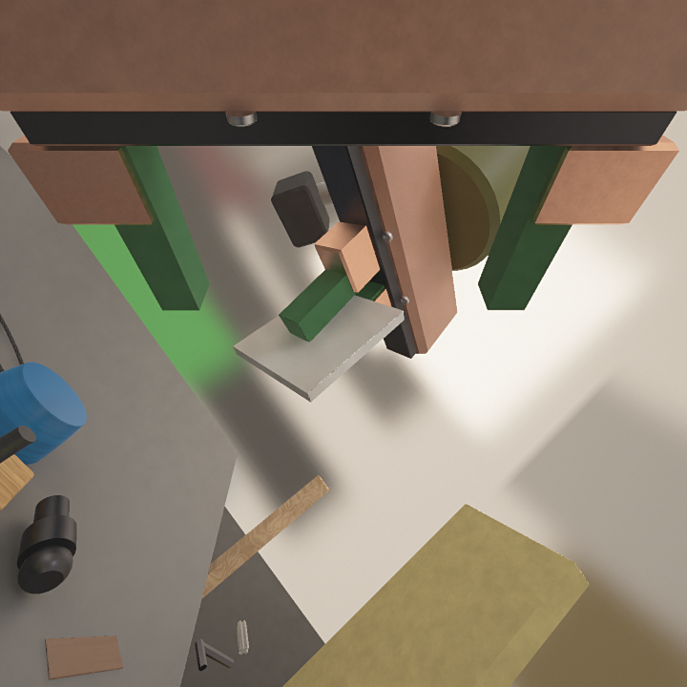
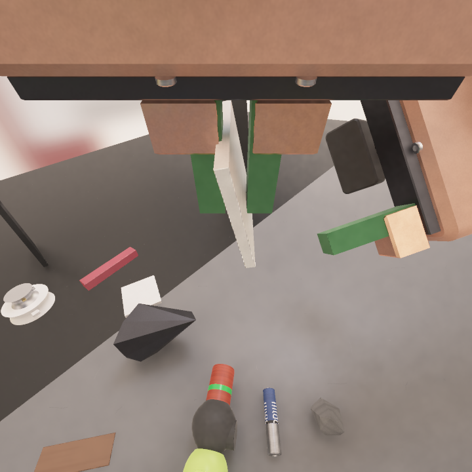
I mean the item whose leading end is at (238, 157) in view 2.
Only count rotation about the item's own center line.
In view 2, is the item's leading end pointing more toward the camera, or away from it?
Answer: Away
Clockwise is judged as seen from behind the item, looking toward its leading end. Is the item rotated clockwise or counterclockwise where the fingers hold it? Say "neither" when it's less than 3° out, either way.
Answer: Counterclockwise
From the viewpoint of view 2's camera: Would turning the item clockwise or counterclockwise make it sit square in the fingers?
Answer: Clockwise
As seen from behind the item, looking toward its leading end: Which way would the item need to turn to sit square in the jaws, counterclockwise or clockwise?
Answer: Clockwise
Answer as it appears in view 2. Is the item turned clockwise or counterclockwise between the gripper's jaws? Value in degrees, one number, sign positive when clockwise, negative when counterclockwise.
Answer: -12
